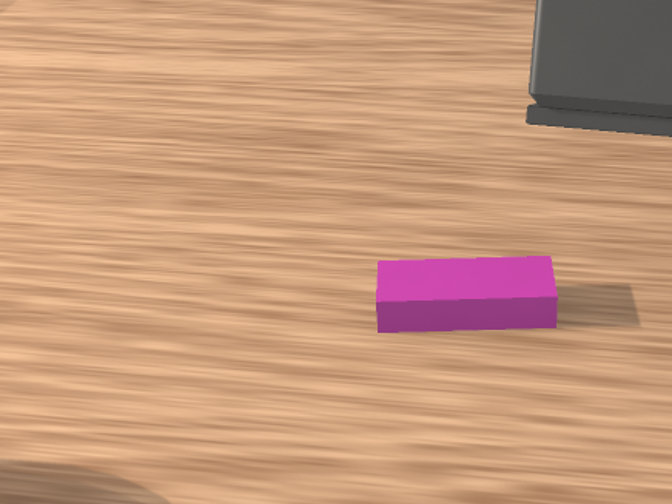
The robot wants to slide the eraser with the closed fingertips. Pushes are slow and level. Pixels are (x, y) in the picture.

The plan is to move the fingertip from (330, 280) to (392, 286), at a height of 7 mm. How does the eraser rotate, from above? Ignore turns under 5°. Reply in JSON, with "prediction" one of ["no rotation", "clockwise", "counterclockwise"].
{"prediction": "no rotation"}
